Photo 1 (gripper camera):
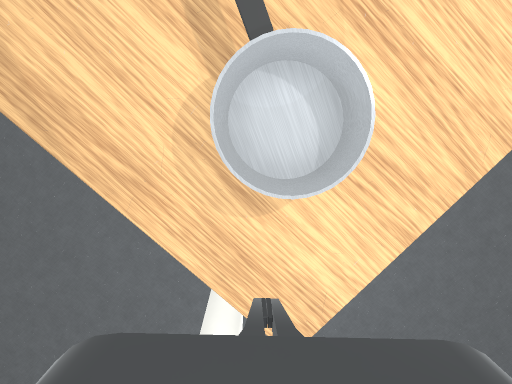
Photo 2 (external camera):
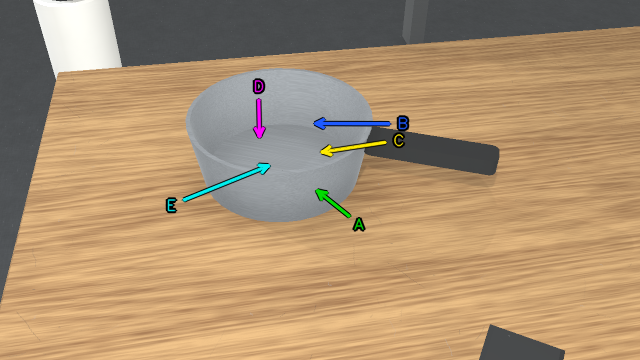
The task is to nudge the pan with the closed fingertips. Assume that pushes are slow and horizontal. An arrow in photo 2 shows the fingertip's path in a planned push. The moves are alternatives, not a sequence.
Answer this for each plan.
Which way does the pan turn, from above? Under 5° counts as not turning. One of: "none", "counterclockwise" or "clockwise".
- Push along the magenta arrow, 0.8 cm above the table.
counterclockwise
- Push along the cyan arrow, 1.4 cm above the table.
none
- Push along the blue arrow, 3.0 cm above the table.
counterclockwise
